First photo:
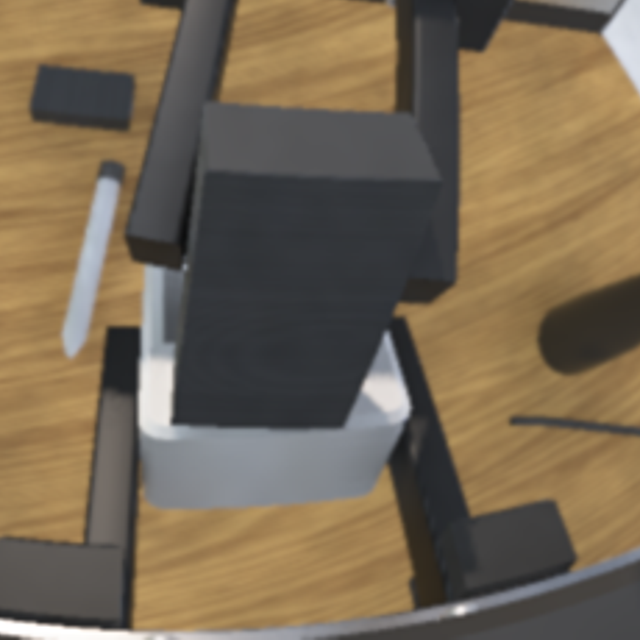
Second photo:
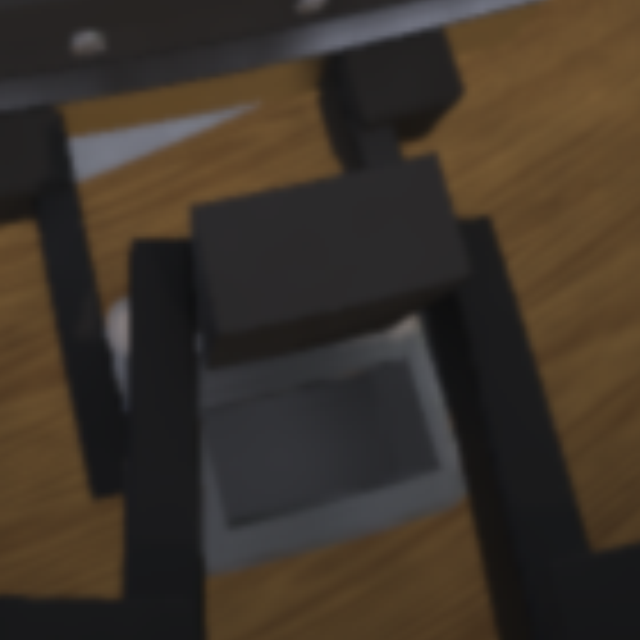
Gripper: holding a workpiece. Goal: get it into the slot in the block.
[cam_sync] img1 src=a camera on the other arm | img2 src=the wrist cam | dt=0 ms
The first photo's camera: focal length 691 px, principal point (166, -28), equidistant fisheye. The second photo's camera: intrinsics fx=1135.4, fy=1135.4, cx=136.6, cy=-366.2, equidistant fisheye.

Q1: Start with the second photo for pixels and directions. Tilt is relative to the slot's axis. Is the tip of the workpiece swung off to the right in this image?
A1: Yes.
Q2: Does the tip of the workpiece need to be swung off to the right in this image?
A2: No.
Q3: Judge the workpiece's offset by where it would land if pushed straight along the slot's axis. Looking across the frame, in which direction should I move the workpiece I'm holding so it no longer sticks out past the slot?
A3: To the right.
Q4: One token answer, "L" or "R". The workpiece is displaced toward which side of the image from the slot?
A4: L
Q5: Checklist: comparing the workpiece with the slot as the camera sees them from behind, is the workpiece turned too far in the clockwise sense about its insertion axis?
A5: Yes
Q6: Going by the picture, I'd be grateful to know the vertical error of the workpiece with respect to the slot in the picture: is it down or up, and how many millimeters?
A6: Up, 20.4 mm
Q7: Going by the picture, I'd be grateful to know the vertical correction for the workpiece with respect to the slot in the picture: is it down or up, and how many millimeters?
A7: Down, 20.4 mm
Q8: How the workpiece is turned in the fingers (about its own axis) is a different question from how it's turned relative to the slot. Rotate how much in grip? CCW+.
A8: -9°
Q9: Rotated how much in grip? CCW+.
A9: +9°
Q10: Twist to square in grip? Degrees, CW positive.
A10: +9°
